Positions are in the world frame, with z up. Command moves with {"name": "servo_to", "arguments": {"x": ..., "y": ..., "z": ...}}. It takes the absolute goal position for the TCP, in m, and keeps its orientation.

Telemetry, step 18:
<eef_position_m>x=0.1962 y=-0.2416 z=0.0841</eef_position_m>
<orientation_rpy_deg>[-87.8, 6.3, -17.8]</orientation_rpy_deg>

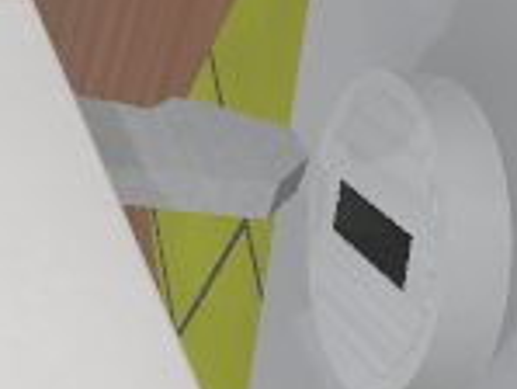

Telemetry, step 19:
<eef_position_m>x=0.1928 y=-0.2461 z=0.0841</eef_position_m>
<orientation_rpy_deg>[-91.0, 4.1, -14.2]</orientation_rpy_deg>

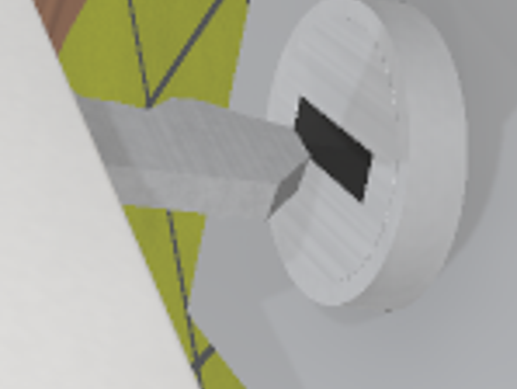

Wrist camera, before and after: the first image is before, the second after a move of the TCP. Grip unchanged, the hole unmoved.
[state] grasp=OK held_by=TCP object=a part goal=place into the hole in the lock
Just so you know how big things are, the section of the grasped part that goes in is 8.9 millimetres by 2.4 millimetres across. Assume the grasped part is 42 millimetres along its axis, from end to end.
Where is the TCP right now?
x=0.1928 y=-0.2461 z=0.0841
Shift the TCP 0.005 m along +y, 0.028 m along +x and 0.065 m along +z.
{"name": "servo_to", "arguments": {"x": 0.2208, "y": -0.2411, "z": 0.1491}}
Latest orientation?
[-91.0, 4.1, -14.2]
